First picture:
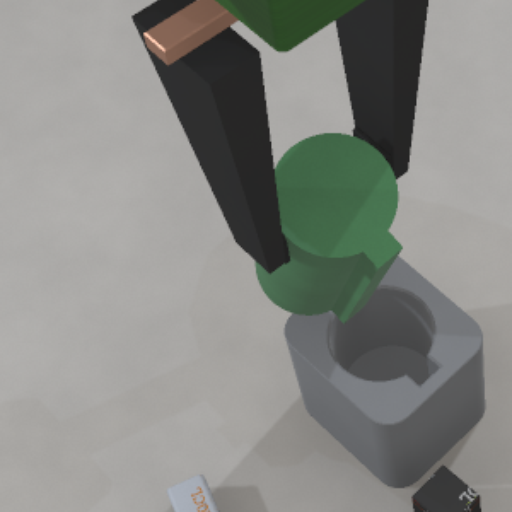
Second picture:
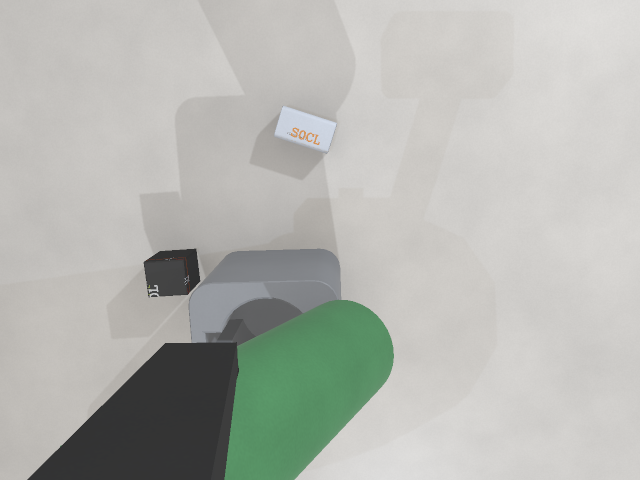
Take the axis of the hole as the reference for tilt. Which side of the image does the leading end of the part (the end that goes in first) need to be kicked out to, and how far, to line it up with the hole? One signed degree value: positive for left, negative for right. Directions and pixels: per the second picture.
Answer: 22°

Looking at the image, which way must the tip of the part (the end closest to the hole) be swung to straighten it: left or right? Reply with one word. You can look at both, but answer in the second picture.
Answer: left

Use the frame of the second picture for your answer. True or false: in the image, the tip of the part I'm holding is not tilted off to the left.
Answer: True

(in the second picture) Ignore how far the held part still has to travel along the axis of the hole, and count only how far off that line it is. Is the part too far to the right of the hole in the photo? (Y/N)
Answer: Y

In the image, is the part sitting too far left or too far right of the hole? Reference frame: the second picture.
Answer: Right

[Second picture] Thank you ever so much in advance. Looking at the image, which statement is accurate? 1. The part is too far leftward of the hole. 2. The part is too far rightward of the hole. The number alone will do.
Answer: 2

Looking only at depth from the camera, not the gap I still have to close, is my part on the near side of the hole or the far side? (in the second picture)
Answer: It's on the near side.

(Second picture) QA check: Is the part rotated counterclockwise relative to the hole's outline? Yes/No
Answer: No

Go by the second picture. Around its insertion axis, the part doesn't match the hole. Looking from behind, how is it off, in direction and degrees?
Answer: Clockwise by 2°
